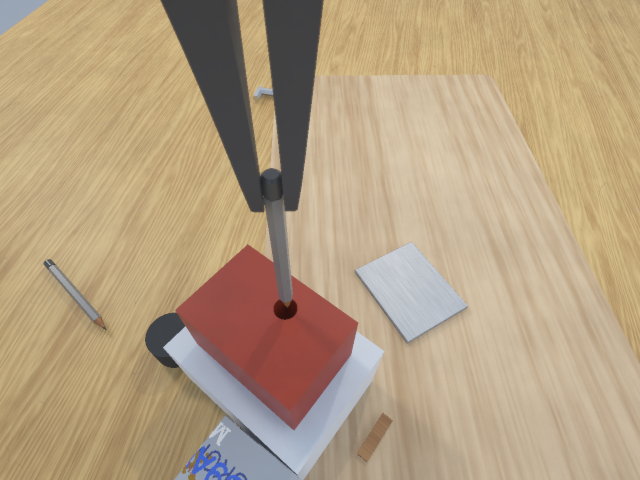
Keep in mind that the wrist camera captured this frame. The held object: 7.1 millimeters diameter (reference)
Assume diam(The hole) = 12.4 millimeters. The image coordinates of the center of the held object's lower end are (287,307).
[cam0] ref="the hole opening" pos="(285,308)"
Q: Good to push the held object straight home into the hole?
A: Yes. It's lined up and straight, so push it straight in.
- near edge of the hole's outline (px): (286,319)
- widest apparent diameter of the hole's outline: 24 px
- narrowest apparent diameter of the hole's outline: 22 px
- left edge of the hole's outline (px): (273,310)
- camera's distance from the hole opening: 20.2 cm
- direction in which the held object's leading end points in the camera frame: [-0.01, 0.59, 0.81]
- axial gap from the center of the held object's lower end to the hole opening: 0.2 cm
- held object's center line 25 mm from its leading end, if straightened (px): (284,282)
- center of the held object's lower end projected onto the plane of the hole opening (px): (287,308)
